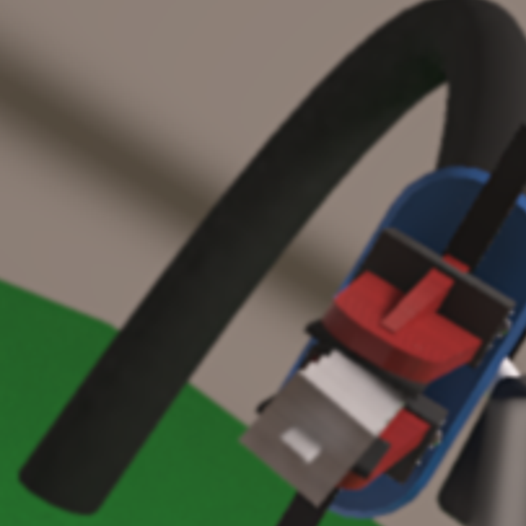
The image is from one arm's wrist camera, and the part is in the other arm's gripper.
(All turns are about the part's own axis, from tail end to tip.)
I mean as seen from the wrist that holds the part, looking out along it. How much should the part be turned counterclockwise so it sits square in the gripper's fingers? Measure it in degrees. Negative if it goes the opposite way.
-9
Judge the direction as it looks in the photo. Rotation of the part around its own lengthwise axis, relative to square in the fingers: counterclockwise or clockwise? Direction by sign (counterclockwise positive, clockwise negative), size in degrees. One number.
-9
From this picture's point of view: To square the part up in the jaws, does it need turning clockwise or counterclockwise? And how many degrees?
Counterclockwise, 9 deg
